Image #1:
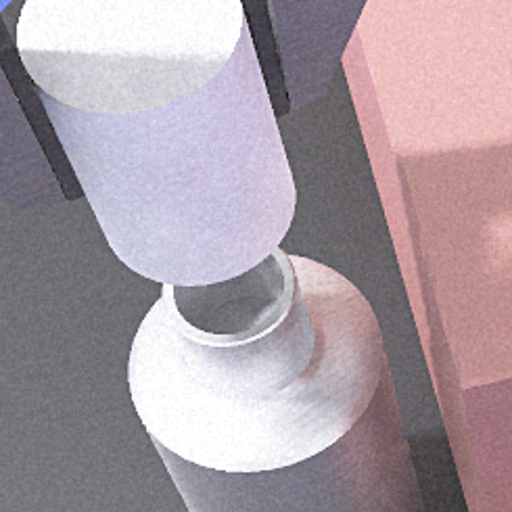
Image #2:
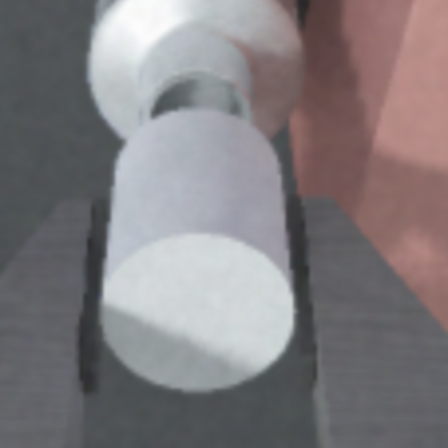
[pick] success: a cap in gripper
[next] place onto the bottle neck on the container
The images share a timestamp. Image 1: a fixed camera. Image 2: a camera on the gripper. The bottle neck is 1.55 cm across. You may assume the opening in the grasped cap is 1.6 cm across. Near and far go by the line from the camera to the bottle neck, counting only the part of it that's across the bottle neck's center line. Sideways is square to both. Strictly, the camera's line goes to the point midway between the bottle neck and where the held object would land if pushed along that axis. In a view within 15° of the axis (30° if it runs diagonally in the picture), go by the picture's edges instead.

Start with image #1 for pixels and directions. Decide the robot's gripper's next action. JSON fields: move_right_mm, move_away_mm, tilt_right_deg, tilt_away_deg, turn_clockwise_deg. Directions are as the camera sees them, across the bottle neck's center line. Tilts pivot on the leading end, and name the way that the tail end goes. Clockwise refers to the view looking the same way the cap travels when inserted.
{"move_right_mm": -0.1, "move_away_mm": 0.1, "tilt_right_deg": 0, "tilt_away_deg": 0, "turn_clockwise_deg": 0}
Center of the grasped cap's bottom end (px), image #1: (199, 206)
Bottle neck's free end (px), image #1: (228, 287)
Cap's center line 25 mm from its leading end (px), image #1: (138, 46)
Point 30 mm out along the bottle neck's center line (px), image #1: (165, 117)
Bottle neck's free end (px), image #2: (197, 122)
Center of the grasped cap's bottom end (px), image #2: (198, 180)
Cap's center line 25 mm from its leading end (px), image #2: (197, 298)
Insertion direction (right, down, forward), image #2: [-0.02, -0.54, 0.84]
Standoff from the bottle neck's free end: 15.5 mm
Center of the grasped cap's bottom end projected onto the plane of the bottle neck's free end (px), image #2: (197, 122)
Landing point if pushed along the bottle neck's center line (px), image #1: (230, 287)

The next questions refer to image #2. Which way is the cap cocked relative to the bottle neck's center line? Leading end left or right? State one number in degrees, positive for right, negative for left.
0
